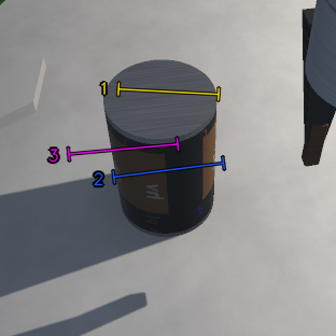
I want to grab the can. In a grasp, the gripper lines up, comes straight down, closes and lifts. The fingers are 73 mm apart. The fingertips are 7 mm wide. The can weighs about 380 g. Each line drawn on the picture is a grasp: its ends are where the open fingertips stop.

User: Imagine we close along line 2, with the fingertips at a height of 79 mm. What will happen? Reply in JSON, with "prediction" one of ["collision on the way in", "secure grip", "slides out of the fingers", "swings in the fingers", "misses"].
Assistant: {"prediction": "slides out of the fingers"}
